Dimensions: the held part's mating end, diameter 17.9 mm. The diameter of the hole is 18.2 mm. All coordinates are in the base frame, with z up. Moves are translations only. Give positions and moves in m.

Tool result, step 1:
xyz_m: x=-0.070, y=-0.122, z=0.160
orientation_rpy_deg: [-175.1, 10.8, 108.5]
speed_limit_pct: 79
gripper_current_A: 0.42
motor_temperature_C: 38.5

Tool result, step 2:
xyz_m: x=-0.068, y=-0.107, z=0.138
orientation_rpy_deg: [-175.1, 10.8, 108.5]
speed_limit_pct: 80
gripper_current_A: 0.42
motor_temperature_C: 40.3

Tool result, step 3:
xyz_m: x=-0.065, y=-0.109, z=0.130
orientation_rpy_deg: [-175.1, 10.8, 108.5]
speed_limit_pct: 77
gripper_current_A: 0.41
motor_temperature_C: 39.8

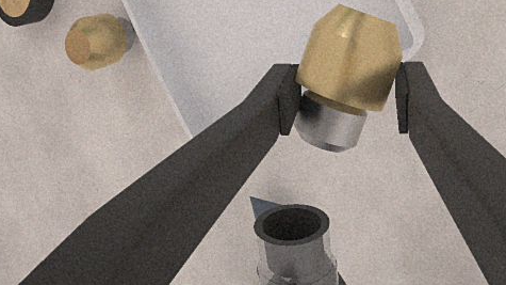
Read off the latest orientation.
[-175.1, 10.8, 108.5]
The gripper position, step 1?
x=-0.070, y=-0.122, z=0.160
